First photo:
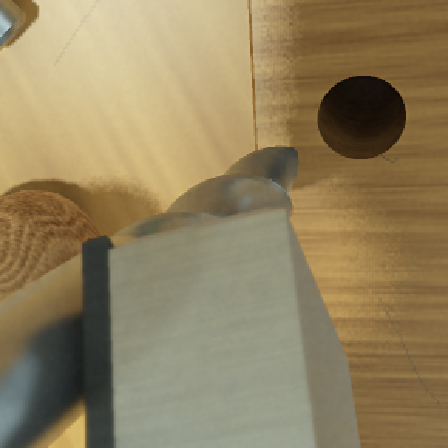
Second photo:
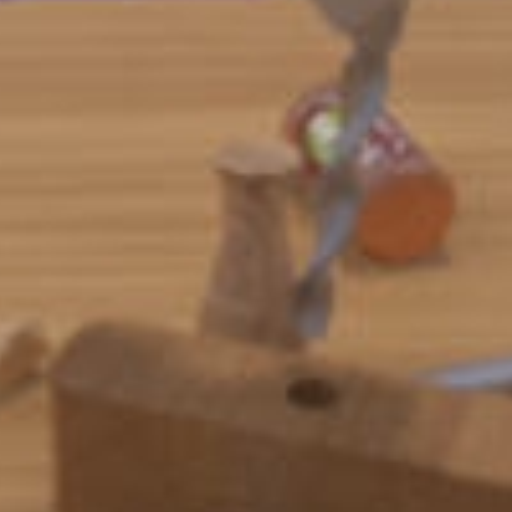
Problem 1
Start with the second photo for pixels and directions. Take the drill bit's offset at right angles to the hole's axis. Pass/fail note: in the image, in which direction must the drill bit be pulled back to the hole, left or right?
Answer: Right
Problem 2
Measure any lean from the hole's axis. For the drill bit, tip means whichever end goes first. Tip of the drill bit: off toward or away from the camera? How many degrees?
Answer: Toward, 3°
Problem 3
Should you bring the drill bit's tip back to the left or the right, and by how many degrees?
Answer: The right, 9°
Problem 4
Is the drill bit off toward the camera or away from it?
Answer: away
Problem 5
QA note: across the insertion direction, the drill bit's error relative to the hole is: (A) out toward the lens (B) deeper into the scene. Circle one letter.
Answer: B
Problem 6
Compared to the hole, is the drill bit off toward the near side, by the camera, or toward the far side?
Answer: Toward the far side, 11.0 mm.
